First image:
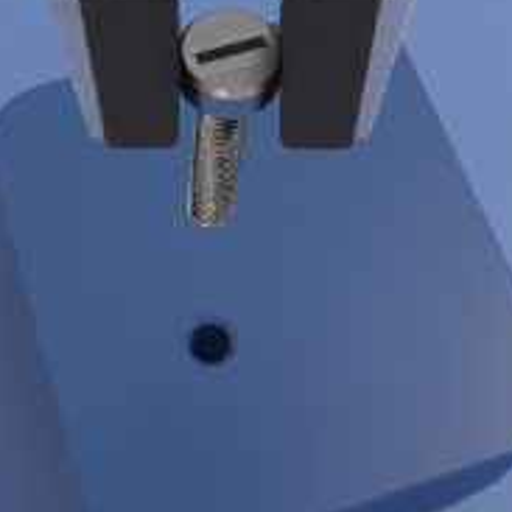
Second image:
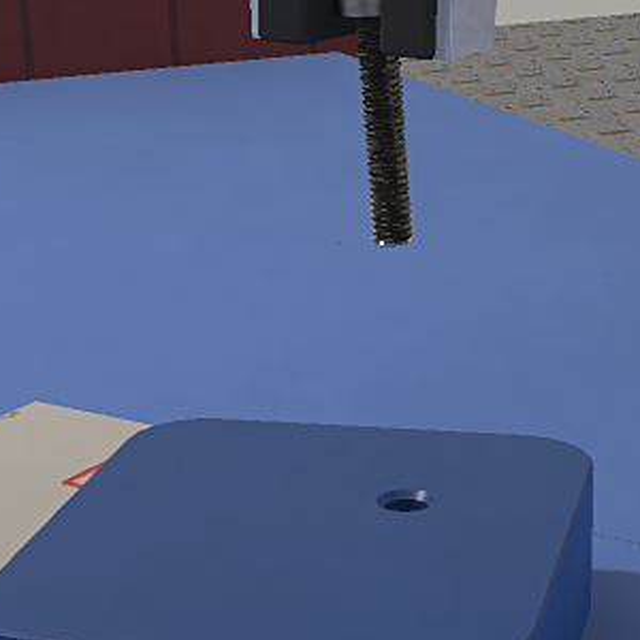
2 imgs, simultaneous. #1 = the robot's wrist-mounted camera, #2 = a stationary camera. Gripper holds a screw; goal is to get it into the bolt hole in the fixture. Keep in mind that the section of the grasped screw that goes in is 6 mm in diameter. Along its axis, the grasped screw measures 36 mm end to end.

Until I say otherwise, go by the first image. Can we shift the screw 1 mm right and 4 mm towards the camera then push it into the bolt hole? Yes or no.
No. Tilt the screw's back end 2° left, pivoting on its leading end. Then make that move, and push it straight in.
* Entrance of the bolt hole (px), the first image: (209, 340)
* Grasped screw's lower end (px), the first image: (209, 207)
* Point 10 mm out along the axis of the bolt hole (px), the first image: (211, 318)
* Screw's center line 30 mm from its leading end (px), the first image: (226, 82)
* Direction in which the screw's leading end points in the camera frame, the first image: [-0.07, 0.49, 0.87]
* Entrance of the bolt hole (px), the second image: (405, 500)
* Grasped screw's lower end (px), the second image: (392, 241)
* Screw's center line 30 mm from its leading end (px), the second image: (376, 22)
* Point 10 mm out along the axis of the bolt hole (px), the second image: (404, 436)
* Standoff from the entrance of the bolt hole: 40 mm
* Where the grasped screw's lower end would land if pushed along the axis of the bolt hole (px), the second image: (398, 510)
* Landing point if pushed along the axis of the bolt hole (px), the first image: (203, 317)
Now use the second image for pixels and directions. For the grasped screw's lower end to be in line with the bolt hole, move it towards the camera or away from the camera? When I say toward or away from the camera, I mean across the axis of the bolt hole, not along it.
Away
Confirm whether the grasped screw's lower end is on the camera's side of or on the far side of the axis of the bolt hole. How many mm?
Camera's side, 4 mm
